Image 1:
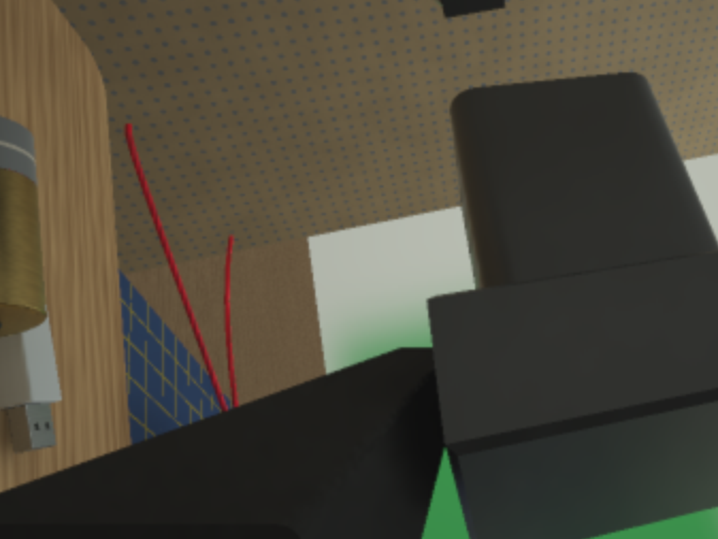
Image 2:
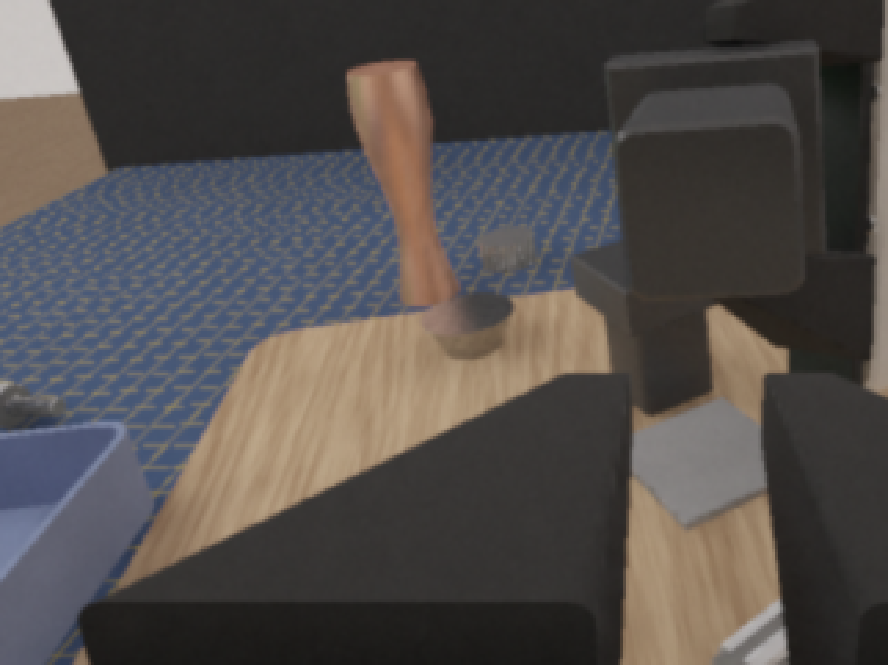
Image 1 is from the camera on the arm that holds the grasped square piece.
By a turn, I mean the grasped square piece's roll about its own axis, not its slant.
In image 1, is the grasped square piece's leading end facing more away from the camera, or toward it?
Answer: Away
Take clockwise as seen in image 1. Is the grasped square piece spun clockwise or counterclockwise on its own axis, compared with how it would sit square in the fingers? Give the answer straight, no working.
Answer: Clockwise
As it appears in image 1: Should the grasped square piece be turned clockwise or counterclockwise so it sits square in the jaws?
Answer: Counterclockwise
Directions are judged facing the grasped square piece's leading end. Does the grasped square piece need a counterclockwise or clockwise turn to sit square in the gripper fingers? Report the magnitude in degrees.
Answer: 5° clockwise
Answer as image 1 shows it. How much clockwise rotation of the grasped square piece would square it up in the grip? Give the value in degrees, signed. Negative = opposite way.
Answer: -5
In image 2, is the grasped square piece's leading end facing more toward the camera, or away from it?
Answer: Toward
